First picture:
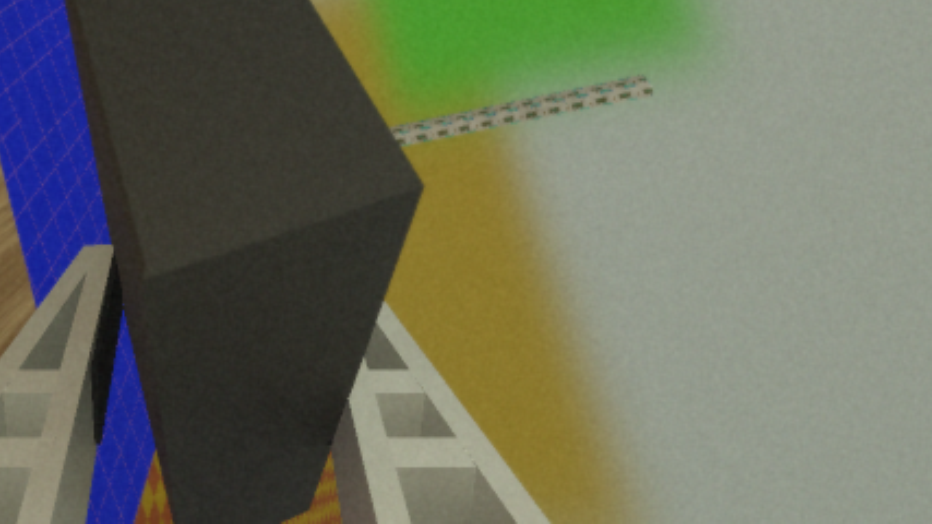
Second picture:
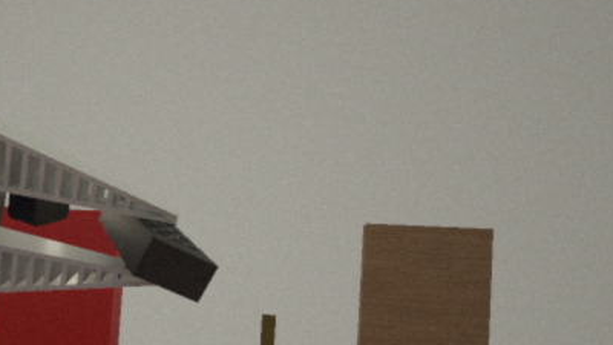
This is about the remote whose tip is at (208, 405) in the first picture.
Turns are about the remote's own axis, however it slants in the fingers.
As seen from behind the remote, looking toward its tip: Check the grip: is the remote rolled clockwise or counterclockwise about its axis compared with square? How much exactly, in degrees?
counterclockwise, 19 degrees
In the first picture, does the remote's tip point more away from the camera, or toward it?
away
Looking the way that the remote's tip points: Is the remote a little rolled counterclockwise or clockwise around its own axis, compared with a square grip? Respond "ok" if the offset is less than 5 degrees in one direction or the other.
counterclockwise
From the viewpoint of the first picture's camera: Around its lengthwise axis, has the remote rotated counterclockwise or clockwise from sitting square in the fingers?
counterclockwise
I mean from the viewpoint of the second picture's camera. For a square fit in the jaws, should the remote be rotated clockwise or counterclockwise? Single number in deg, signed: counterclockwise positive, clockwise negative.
19
